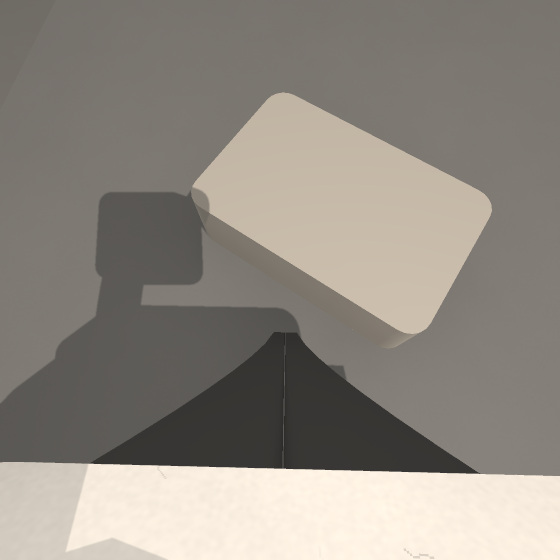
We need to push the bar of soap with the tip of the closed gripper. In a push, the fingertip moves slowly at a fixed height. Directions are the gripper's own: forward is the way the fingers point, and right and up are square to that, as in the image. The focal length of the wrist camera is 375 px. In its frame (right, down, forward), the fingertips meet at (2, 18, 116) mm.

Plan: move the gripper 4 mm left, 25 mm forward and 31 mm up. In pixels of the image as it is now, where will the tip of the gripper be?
(276, 221)

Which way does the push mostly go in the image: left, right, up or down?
up

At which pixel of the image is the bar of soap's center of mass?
(334, 217)

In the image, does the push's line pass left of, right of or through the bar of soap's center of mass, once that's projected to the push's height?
Left of it

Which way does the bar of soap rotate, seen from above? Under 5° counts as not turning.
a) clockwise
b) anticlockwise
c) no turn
a
